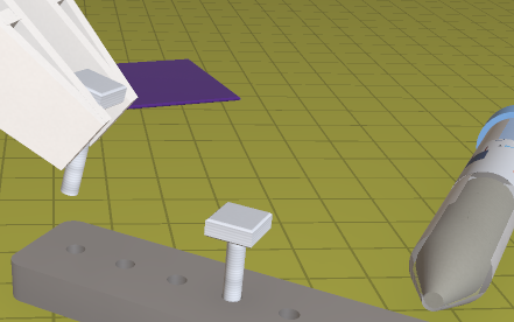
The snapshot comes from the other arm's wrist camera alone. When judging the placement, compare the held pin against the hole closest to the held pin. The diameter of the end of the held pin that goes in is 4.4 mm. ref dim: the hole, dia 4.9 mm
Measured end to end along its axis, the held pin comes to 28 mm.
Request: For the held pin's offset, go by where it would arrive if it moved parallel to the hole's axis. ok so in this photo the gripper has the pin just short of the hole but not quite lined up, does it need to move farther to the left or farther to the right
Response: farther to the right

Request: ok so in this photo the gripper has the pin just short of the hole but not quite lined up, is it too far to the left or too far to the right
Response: too far to the left

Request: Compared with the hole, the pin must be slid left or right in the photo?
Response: Right

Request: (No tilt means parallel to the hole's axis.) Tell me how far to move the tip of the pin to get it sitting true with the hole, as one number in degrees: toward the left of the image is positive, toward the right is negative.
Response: -12°

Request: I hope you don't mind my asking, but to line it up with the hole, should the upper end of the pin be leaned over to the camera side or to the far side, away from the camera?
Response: Far side

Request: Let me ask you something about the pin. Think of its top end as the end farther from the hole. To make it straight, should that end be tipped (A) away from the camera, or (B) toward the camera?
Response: A
